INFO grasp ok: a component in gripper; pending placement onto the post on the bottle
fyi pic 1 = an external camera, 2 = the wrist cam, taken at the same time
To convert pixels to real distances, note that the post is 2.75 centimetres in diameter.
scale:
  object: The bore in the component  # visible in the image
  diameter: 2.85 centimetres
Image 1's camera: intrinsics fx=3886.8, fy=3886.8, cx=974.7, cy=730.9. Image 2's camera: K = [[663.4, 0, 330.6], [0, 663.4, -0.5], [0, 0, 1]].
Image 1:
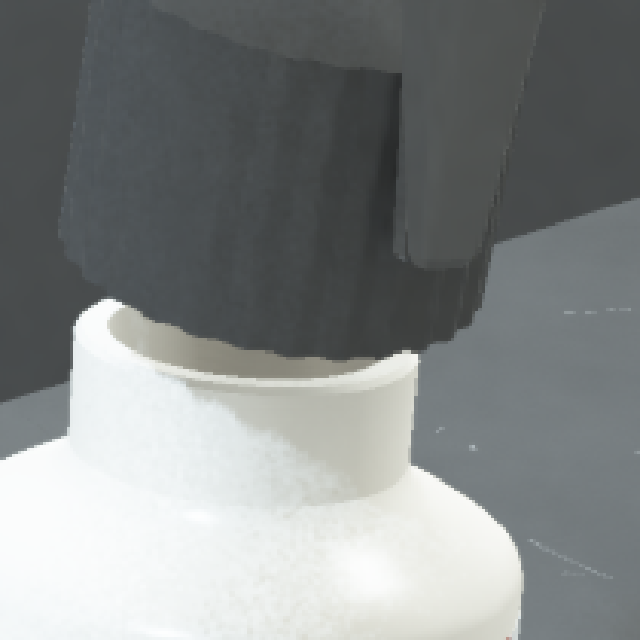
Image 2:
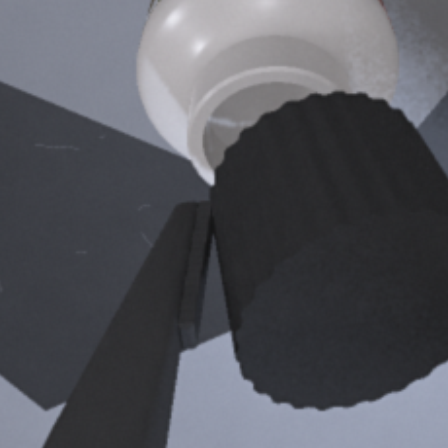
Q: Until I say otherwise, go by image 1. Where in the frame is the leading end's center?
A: [272, 261]
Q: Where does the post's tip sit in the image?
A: [248, 334]
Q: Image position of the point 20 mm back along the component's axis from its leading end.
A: [313, 26]
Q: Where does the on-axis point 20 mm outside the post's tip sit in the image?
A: [265, 93]
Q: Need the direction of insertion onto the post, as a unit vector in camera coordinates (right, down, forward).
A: [-0.14, 0.92, 0.37]
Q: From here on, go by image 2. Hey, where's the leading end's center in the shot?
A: [320, 183]
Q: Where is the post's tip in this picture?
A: [274, 141]
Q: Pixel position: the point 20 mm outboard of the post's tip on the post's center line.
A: [280, 238]
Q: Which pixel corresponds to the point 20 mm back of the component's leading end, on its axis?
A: [363, 291]
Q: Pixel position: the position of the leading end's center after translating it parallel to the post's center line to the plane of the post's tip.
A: [315, 147]
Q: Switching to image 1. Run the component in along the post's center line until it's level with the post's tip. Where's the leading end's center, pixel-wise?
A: [265, 361]
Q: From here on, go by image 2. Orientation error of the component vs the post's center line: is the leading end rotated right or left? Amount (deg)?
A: Left, 10°
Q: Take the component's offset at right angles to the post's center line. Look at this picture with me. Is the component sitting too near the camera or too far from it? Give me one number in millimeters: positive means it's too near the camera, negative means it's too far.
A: -2.3 mm
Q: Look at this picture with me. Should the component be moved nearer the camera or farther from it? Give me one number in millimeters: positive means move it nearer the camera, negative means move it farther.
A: +2.3 mm
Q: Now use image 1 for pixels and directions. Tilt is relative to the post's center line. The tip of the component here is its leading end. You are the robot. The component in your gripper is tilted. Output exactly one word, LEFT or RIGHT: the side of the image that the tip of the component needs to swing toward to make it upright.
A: RIGHT
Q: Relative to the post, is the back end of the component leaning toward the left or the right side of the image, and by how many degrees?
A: Toward the right side, 5 degrees
